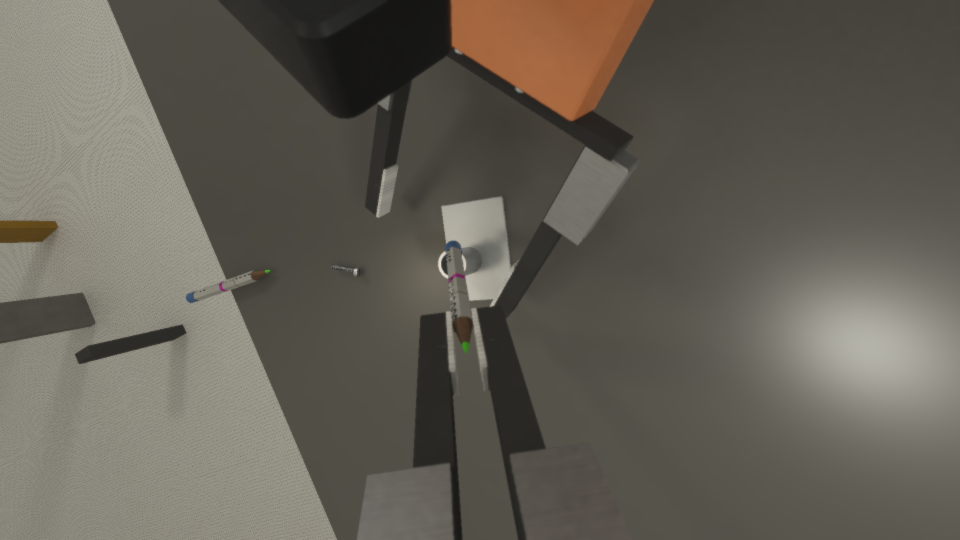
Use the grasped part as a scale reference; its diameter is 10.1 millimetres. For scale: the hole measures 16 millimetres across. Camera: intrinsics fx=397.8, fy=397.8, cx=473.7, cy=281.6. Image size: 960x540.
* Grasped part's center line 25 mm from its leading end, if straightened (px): (436, 249)
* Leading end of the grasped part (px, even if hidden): (453, 247)

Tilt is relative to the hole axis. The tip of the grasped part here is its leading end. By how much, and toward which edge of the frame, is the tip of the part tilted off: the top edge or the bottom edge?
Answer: 23° toward the top edge

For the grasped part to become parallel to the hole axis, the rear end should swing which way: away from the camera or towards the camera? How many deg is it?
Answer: 21 degrees away

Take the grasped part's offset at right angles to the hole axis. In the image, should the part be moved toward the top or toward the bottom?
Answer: Bottom

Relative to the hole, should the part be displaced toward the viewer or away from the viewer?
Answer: Away from the viewer

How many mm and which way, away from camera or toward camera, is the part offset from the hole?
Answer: 6 mm toward the camera.
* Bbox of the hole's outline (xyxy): [440, 252, 463, 276]
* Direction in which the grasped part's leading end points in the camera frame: [-0.09, -0.45, 0.89]
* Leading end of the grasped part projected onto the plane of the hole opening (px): (457, 246)
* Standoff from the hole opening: 7 mm
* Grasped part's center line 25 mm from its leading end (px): (455, 263)
